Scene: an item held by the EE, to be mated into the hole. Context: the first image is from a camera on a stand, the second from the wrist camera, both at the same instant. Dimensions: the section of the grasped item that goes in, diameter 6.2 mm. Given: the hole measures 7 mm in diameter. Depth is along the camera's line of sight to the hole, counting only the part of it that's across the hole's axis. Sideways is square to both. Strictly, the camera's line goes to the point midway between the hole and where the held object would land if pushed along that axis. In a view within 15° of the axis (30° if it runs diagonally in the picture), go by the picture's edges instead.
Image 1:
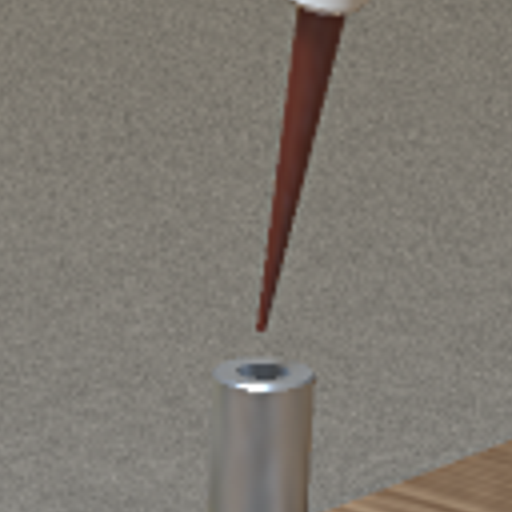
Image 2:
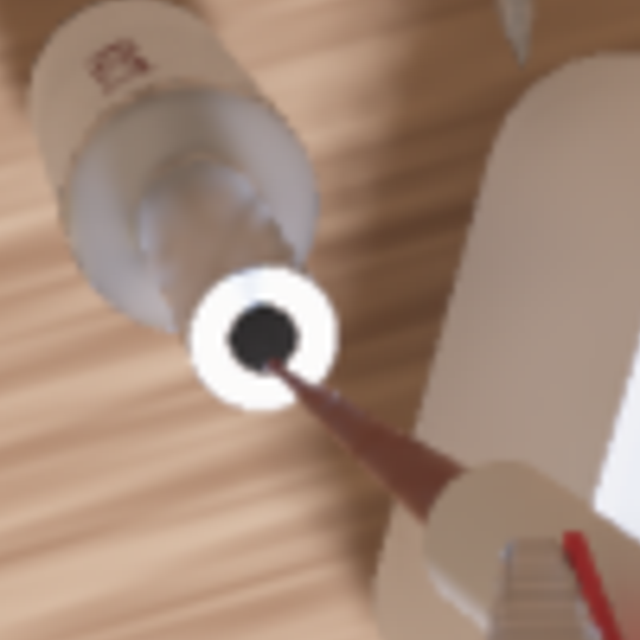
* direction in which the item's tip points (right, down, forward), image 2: [-0.33, -0.23, 0.91]
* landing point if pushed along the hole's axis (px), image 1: (258, 372)
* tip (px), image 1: (260, 330)
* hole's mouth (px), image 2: (263, 339)
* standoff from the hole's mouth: 0.56 cm
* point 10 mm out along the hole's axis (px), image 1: (267, 295)

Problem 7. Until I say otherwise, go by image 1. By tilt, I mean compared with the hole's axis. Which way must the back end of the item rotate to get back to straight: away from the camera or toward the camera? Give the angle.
Away from the camera, 8.8°

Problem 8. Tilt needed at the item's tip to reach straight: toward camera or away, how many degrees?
Toward, 8.8°
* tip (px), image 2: (273, 366)
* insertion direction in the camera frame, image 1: [0.01, 0.88, 0.48]

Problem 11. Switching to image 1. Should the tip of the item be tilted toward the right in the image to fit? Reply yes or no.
yes

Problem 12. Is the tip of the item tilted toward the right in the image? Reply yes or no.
no
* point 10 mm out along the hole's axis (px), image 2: (281, 371)
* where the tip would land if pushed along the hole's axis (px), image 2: (263, 347)
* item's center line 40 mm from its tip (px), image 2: (467, 513)
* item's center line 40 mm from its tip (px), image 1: (318, 30)
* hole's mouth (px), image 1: (263, 371)
